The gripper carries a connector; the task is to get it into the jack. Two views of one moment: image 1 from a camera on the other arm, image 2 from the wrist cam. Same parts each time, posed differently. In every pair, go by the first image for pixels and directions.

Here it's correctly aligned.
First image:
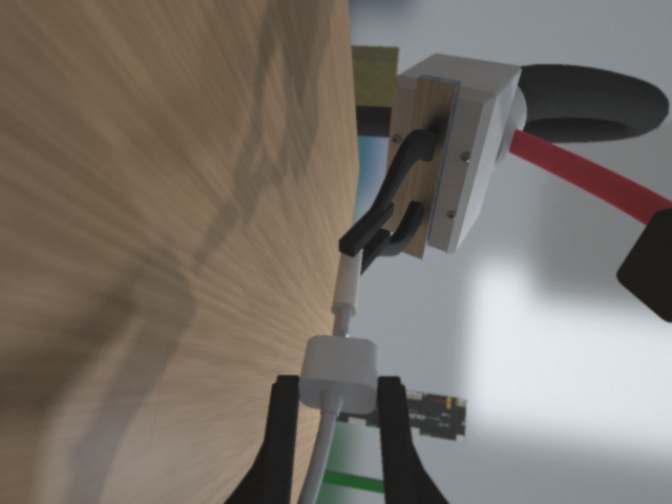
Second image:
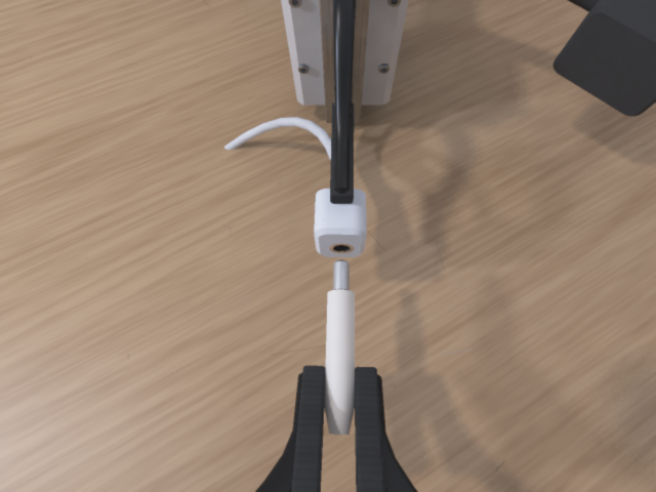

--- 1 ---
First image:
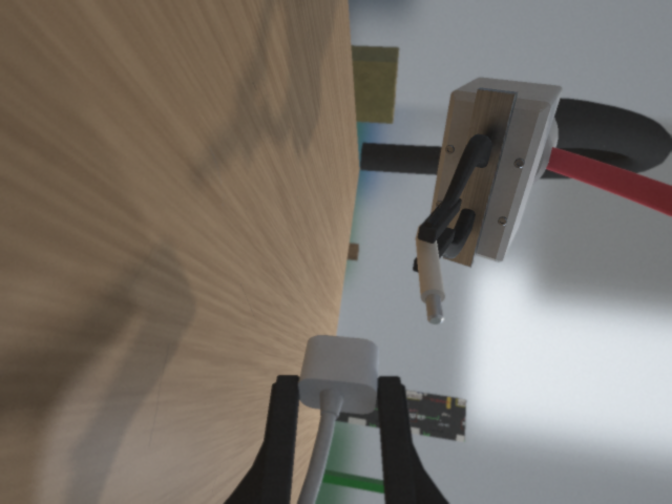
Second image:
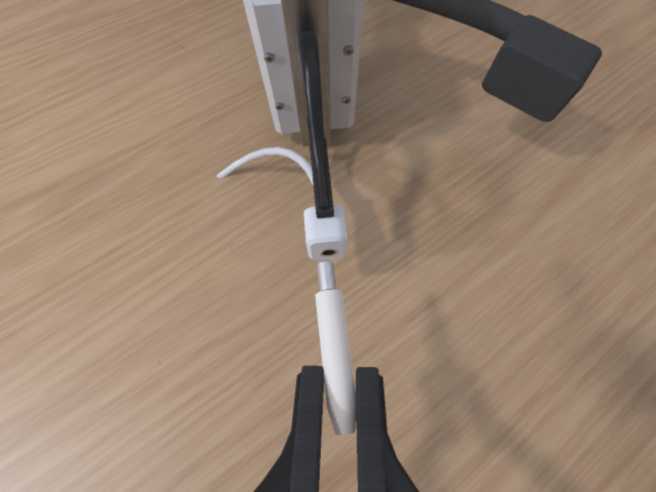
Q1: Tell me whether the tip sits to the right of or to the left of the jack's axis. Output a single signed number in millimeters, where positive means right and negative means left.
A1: +31.8
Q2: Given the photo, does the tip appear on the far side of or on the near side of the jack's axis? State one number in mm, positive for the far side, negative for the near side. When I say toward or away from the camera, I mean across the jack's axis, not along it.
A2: +4.5
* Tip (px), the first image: (435, 321)
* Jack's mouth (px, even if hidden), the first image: (338, 348)
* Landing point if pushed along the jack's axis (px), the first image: (439, 363)

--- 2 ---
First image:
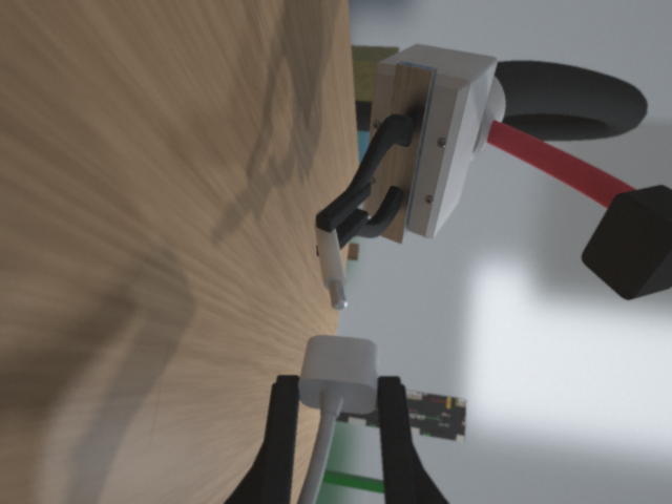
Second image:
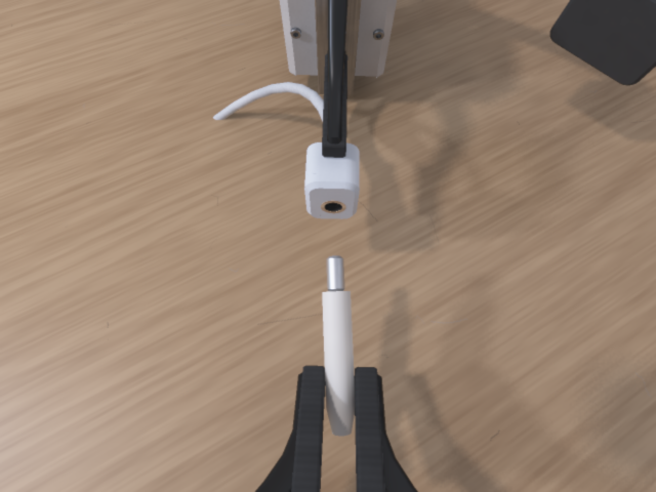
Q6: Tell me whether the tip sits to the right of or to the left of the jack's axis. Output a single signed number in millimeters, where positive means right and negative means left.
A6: -1.6
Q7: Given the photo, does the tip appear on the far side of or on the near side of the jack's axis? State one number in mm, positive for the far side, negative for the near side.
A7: -0.7
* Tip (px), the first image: (339, 306)
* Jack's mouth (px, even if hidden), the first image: (338, 348)
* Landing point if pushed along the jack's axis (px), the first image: (333, 346)

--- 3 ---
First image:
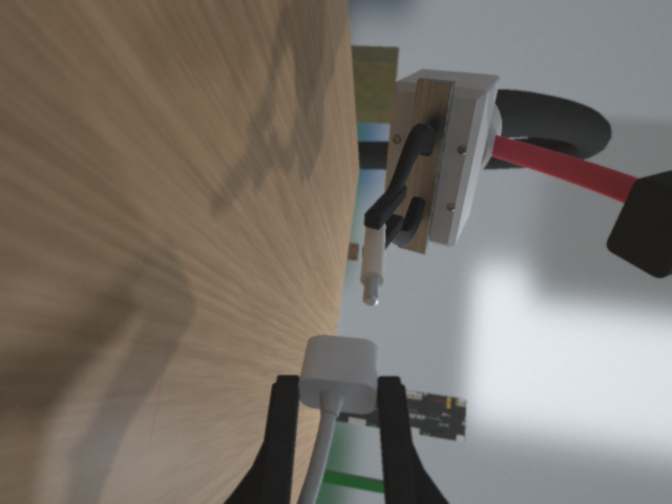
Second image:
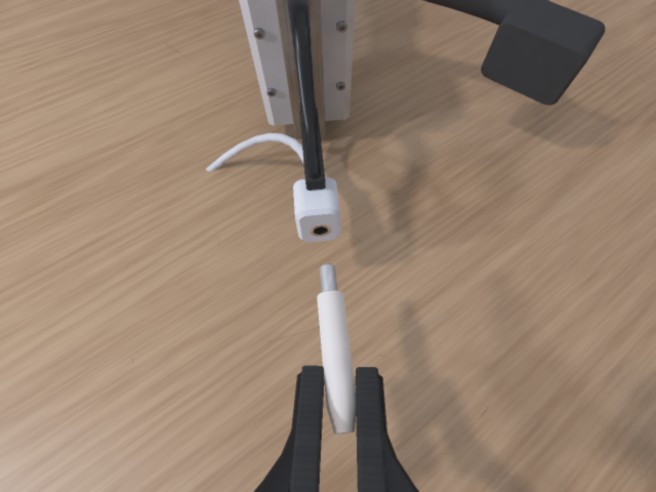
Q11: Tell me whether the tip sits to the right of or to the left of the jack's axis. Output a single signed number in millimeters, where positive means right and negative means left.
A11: +9.0
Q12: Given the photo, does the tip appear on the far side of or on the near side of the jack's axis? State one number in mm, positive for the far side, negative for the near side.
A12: -1.4
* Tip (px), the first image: (370, 302)
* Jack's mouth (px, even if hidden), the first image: (338, 348)
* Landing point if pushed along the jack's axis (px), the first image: (366, 349)

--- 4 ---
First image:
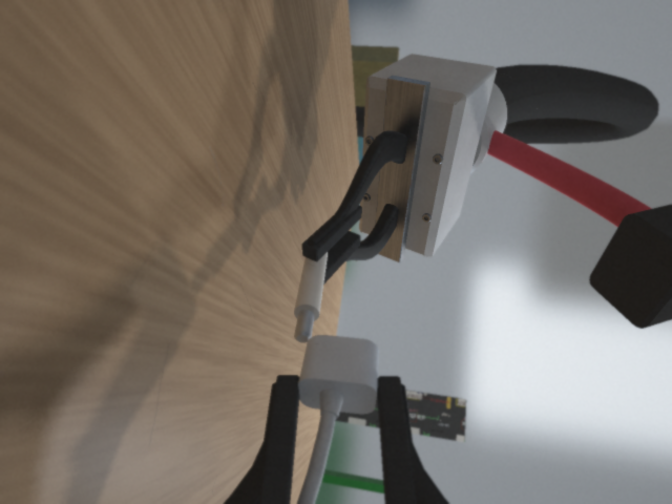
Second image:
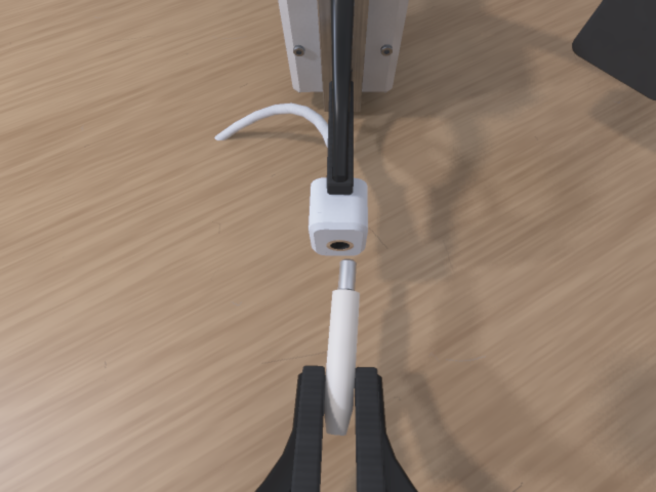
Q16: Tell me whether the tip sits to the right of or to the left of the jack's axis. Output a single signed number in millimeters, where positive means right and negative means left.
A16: -11.8
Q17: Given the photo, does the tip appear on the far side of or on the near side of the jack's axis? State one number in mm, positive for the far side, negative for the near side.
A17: -1.3
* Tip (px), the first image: (302, 339)
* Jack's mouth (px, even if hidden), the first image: (338, 348)
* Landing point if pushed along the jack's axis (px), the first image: (302, 339)
